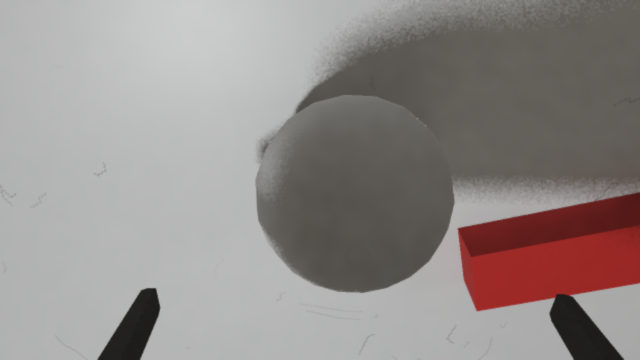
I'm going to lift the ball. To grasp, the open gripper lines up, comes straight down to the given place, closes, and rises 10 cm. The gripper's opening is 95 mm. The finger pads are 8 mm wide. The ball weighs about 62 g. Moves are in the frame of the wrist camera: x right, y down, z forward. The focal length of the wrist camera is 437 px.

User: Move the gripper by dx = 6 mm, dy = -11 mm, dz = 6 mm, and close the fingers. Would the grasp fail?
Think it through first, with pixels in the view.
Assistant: Open fingertips: [189, 247] and [562, 253]
Their height above the table: 54 mm
Way in: clear.
The fingers overlap it by 4 mm from their tips.
They meet a corner or a slope.
That's too steep for friction to hold.
Answer: Yes
